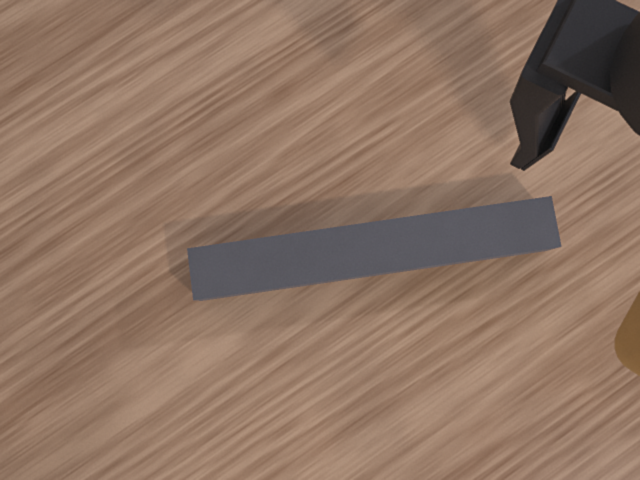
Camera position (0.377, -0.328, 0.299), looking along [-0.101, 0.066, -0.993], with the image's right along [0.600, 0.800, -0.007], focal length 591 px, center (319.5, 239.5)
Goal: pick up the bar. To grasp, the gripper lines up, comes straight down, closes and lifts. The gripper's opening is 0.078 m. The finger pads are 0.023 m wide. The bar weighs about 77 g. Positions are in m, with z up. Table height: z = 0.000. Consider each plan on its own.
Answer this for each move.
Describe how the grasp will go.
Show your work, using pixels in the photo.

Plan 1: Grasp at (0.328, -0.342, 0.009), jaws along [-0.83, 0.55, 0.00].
Open fingertips: (239, 172) and (245, 328)
Their height above the table: 0.009 m
Way in: clear.
The fingers overlap it by 0.011 m from their tips.
Width at the pads: 0.024 m
Once gripped, the pads press on it head-on.
Weight: about 77 g
Center of mass: (372, 249), 0.064 m horizontally from the middle of where it's gripped
The pads can hold that.
Answer: It's held firmly, and lifts cleanly.

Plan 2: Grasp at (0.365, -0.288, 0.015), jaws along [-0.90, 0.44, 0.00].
Open fingertips: (359, 165) and (392, 322)
Their height above the table: 0.015 m
Way in: clear.
The fingers overlap it by 0.004 m from their tips.
Width at the pads: 0.025 m
Once gripped, the pads press on it head-on.
Weight: about 77 g
Center of mass: (372, 249), 0.002 m horizontally from the middle of where it's gripped
The pads can hold that.
Answer: It's held firmly, and lifts cleanly.

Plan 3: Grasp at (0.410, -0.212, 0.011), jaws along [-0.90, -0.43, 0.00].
Open fingertips: (483, 186) and (627, 259)
Their height above the table: 0.011 m
Way in: clear.
The fingers overlap it by 0.008 m from their tips.
They meet a corner or a slope.
That's too steep for friction to hold.
Answer: It slips out as the fingers close.

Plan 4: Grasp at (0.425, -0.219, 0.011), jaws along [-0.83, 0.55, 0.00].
Open fingertips: (554, 179) and (571, 338)
Their height above the table: 0.011 m
Way in: clear.
The fingers overlap it by 0.008 m from their tips.
Width at the pads: 0.024 m
Once gripped, the pads press on it head-on.
Weight: about 77 g
Center of mass: (372, 249), 0.086 m horizontally from the middle of where it's gripped
The pads can hold that.
Answer: It's held firmly, and lifts cleanly.

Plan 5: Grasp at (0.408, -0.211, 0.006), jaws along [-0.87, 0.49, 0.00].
Open fingertips: (535, 147) and (562, 299)
Their height above the table: 0.006 m
Way in: clear.
The fingers overlap it by 0.014 m from their tips.
Width at the pads: 0.024 m
Once gripped, the pads press on it head-on.
Weight: about 77 g
Center of mass: (372, 249), 0.085 m horizontally from the middle of where it's gripped
The pads can hold that.
Answer: It's held firmly, and lifts cleanly.

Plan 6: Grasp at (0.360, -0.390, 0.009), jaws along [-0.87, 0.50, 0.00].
Open fingertips: (193, 281) and (208, 444)
Their height above the table: 0.009 m
Way in: a finger hits the bar at (190, 280).
Answer: A finger hits the bar on the way in.

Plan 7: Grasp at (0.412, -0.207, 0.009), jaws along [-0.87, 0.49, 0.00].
Open fingertips: (549, 145) and (579, 300)
Their height above the table: 0.009 m
Way in: clear.
The fingers overlap it by 0.010 m from their tips.
Width at the pads: 0.024 m
Once gripped, the pads press on it head-on.
Weight: about 77 g
Center of mass: (372, 249), 0.088 m horizontally from the middle of where it's gripped
The pads can hold that.
Answer: It's held firmly, and lifts cleanly.

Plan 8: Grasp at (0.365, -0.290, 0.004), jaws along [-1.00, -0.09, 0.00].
Open fingertips: (319, 190) and (425, 305)
Their height above the table: 0.004 m
Way in: clear.
The fingers overlap it by 0.015 m from their tips.
Width at the pads: 0.044 m
Once gripped, the pads press on it head-on.
Weight: about 77 g
Center of mass: (372, 249), 0.001 m horizontally from the middle of where it's gripped
The pads can hold that.
Answer: It's held firmly, and lifts cleanly.
